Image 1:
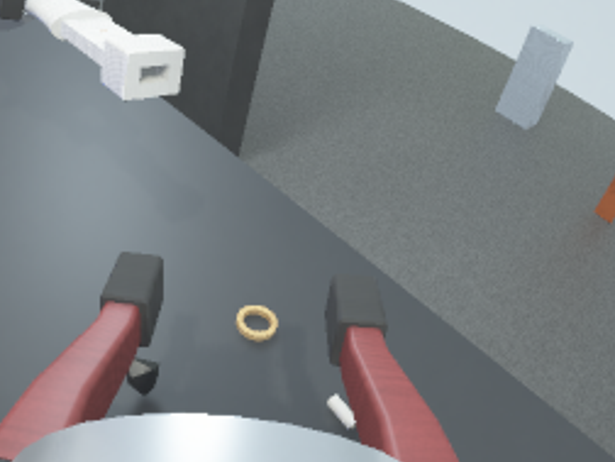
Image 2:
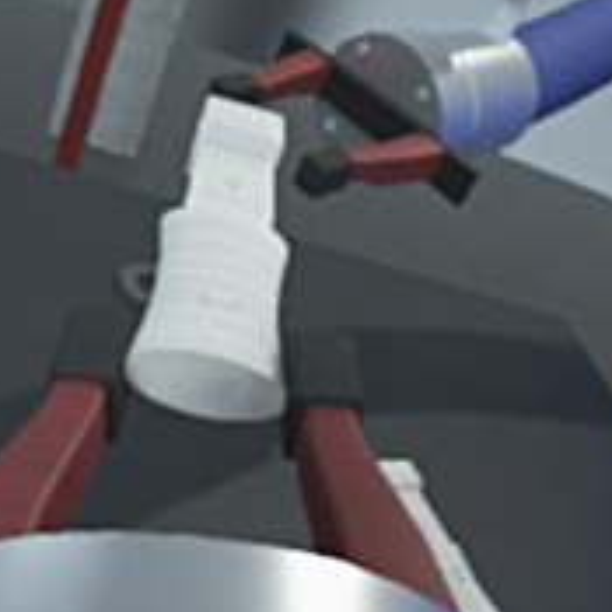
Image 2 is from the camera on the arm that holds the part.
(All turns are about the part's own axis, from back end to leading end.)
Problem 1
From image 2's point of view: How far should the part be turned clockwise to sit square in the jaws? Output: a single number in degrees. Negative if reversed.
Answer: -11

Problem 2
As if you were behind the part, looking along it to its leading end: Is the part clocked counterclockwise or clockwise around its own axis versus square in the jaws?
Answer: clockwise
